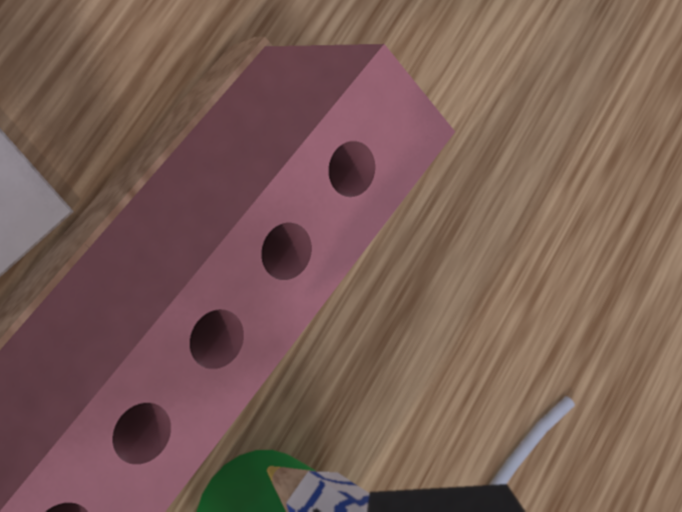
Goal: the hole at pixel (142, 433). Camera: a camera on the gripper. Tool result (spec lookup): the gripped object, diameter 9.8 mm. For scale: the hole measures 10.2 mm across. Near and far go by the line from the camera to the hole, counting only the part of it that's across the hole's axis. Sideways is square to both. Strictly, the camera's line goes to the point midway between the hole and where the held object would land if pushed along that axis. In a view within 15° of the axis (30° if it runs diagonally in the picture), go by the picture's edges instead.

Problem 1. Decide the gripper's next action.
Shift the gripped object 8 mm down in the image and 6 mm towards the camera. Then slide it straight in.
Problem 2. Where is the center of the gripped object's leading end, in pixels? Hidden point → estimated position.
(270, 469)
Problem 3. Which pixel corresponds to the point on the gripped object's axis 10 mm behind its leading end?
(307, 497)
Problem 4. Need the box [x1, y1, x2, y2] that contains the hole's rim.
[112, 402, 171, 464]
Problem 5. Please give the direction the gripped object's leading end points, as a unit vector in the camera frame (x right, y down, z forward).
[-0.51, -0.06, 0.86]
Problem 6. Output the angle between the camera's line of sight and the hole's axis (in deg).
30
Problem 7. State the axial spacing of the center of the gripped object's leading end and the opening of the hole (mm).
25
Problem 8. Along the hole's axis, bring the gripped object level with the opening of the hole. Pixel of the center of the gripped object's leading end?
(198, 412)
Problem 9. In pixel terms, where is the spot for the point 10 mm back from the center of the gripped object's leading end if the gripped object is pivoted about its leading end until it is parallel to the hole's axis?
(305, 498)
